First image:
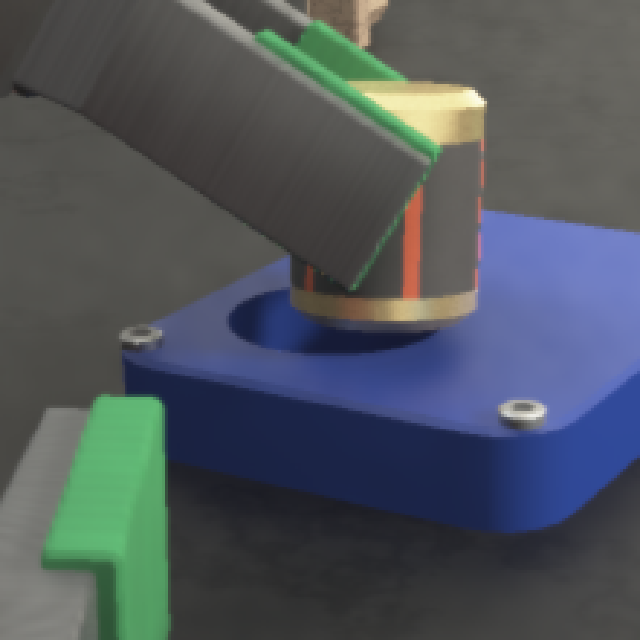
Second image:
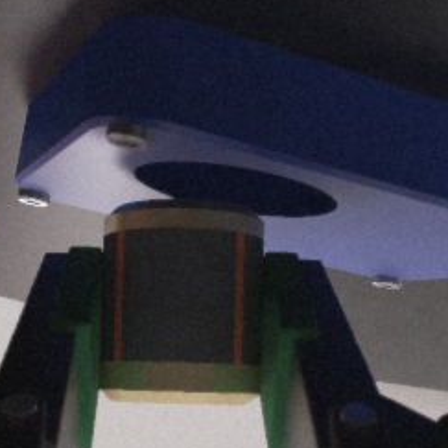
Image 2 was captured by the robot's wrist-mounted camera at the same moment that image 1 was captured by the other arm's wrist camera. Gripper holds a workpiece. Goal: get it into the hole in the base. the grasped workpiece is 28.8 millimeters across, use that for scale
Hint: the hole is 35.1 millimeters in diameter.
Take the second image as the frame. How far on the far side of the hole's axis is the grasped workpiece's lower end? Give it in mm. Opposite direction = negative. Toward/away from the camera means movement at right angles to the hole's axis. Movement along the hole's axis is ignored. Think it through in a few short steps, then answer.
The second image: leading end at (184, 212), hole at (234, 191)
The first image: leading end at (383, 316), hole at (336, 317)
Let g be the gap along the axis, d the offset away from the second image's camera, and s the offset to the right in the second image
s ≈ -8.0 mm
In the second image it looks 5.1 mm out along the axis: 0.98 g + 0.22 d + 0.01 s = 5.1
In the first image it looks 7.2 mm across the axis (right is positive): 0.98 d + 0.18 s = 7.2
Solving: g = 3.3 mm, d = 8.8 mm
Final answer: 8.8
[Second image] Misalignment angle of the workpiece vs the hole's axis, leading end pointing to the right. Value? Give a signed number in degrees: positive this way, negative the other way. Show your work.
Leading end at (184, 212)
30 mm back along its center line: (179, 378)
If it were straight, that would be at (155, 376)
The difference has a component of 24.8 px to the right
At about 5.59 px/mm, that's 24.8 / 5.59 = 4.4 mm
Its back end leans asin(4.4 / 30) = 8° that way, so its leading end points to the left
Final answer: -8
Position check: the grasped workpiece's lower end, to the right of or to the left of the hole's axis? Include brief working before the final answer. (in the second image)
Leading end at (184, 212), hole at (234, 191)
Gap along the axis ≈ 3.3 mm
Pushed straight in, it lands at (187, 194)
Its miss has a component of 45.8 px to the left
Scale that way ≈ 5.71 px/mm
Offset = 45.8 / 5.71 = 8.0 mm
Final answer: Left
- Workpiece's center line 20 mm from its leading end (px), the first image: (386, 184)
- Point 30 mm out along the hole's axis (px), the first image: (332, 129)
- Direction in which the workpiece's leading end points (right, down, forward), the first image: [-0.02, 0.94, 0.33]
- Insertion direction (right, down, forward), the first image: [0.01, 0.88, 0.47]
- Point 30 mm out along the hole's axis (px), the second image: (203, 364)
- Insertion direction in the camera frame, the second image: [0.18, -0.98, 0.03]
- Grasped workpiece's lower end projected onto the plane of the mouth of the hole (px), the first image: (383, 336)
